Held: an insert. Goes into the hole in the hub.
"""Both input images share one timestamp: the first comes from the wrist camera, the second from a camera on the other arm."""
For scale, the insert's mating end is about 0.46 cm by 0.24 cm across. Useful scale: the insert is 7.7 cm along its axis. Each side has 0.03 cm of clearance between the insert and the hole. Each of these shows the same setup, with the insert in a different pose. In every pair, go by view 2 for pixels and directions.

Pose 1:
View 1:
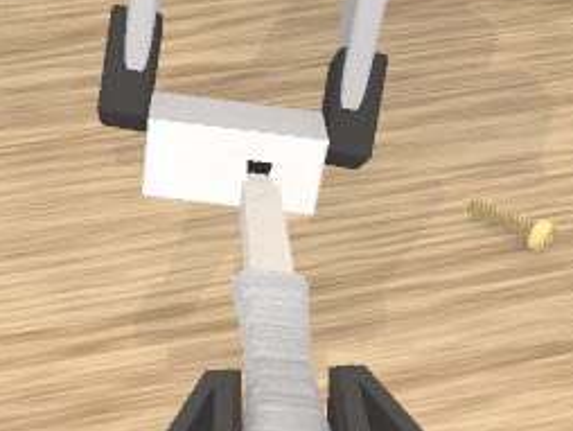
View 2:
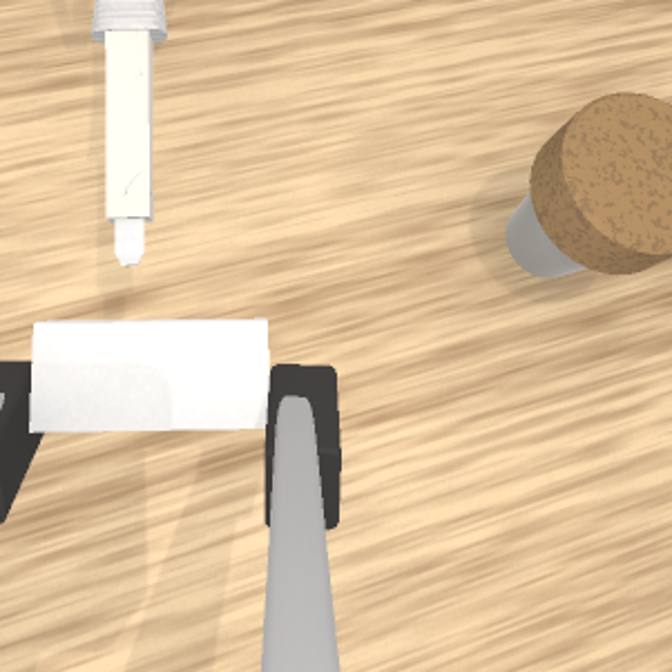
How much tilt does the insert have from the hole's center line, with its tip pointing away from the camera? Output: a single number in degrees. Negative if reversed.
-3
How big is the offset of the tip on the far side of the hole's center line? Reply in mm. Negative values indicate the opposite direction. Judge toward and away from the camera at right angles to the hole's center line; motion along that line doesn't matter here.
-2.1
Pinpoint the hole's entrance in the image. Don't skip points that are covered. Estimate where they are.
[125, 321]
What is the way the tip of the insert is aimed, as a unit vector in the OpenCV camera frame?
[0.05, 0.98, -0.21]

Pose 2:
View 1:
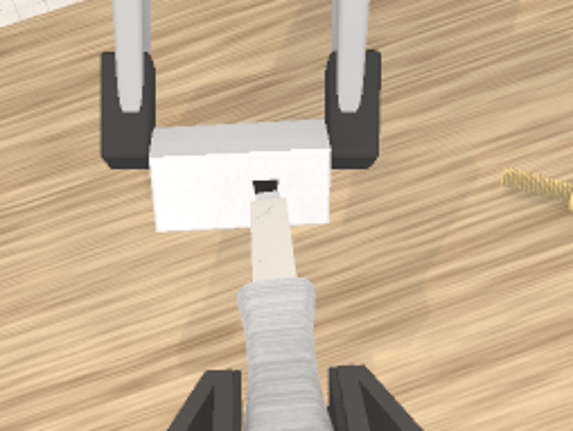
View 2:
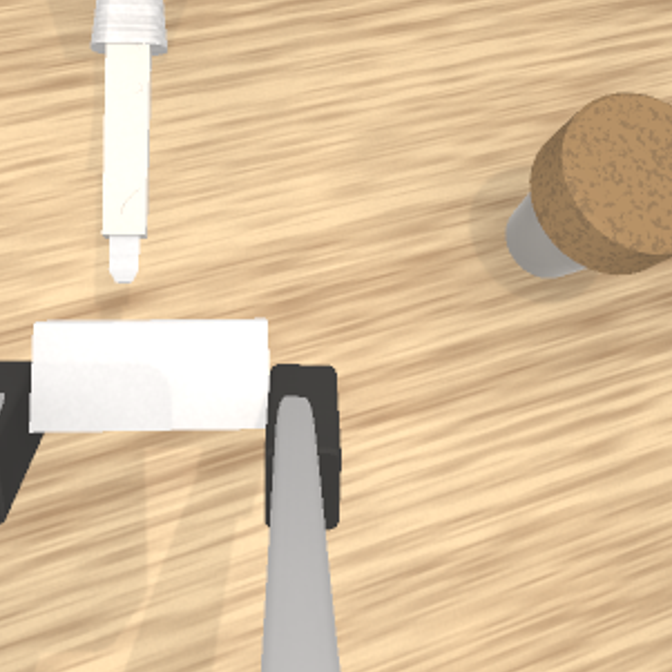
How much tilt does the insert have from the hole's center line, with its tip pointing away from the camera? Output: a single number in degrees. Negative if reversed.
0
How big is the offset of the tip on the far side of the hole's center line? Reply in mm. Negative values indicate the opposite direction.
-1.0
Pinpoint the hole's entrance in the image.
[125, 321]
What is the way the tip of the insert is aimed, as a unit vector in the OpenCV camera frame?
[0.01, 0.99, -0.16]
